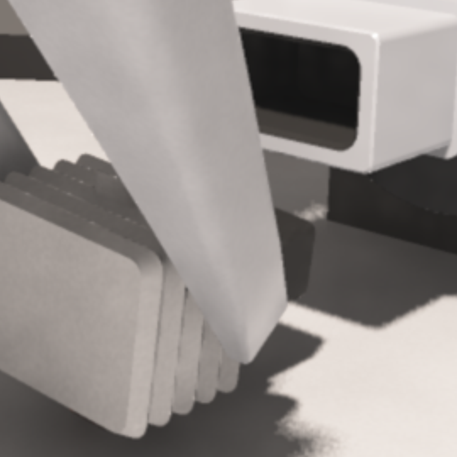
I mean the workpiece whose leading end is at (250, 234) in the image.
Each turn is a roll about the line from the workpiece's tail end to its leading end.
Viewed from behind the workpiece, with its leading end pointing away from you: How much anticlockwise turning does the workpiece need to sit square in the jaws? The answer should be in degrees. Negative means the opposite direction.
+5
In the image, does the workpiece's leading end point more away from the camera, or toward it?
away
